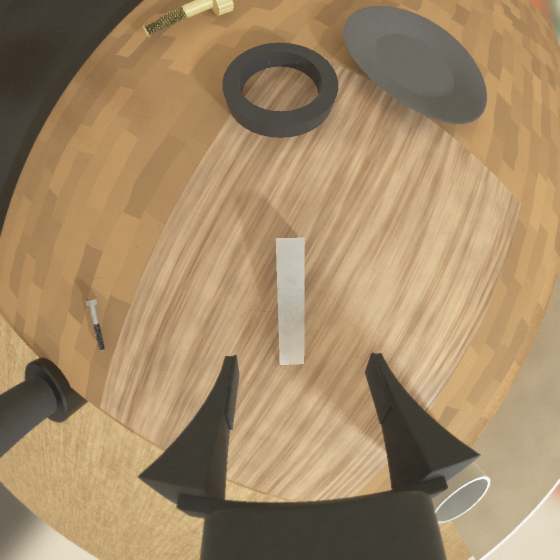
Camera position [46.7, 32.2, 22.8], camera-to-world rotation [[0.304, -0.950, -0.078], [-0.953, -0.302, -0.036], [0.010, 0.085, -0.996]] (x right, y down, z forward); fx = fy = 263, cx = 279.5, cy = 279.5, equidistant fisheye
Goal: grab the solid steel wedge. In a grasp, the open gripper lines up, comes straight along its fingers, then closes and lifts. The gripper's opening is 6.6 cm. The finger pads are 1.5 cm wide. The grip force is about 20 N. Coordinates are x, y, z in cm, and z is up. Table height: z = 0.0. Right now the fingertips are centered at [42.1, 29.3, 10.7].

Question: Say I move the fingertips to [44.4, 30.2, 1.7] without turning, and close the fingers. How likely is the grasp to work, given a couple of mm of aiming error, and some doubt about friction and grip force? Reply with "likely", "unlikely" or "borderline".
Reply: borderline
